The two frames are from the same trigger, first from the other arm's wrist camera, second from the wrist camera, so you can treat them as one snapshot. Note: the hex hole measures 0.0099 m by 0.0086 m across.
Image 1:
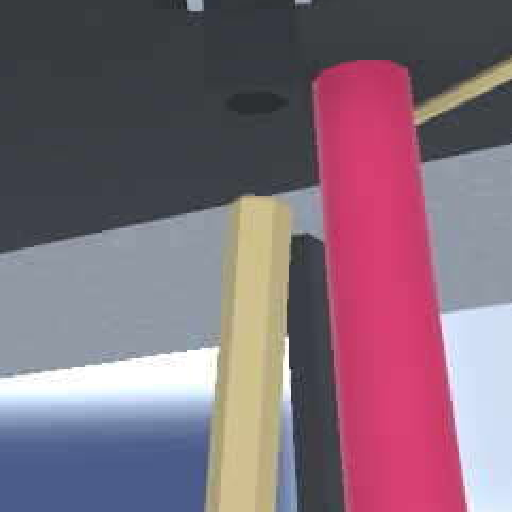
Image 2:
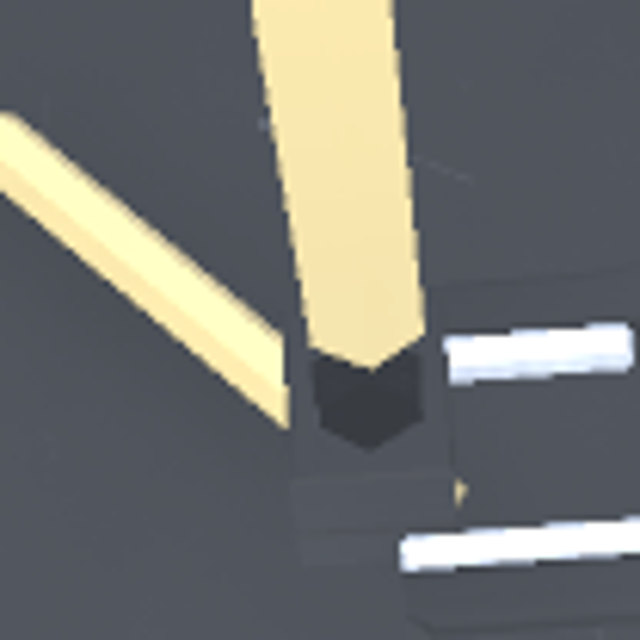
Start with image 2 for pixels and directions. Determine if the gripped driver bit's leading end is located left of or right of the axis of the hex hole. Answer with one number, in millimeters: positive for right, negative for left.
0.2
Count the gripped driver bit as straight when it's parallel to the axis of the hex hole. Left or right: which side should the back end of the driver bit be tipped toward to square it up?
Right
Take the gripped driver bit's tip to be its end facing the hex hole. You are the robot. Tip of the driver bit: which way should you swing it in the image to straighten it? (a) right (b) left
b
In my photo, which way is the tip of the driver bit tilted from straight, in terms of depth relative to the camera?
Toward the camera
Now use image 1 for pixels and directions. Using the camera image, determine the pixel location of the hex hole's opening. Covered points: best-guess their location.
(255, 103)
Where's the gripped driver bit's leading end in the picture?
(260, 202)
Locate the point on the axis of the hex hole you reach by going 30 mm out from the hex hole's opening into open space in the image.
(266, 300)
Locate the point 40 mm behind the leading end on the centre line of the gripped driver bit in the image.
(241, 495)
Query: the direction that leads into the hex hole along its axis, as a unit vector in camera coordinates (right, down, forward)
[-0.05, -0.93, 0.36]
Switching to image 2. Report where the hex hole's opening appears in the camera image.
(367, 390)
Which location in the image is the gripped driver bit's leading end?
(365, 314)
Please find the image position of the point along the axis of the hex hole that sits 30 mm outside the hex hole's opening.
(356, 236)
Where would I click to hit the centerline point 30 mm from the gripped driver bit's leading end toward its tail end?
(333, 87)
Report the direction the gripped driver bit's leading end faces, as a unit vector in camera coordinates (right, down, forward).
[0.08, 0.52, 0.85]
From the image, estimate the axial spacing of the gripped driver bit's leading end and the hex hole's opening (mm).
15.7 mm
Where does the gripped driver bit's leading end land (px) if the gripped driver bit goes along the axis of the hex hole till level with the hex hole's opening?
(370, 390)
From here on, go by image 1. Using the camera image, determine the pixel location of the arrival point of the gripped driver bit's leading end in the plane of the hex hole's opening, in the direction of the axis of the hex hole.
(255, 102)
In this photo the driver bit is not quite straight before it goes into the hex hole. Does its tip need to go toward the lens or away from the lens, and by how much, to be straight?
Away from the lens, 2.1°
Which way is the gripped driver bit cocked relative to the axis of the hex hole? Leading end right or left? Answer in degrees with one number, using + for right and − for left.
6.7
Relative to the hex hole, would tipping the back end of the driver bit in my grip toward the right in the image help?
Yes
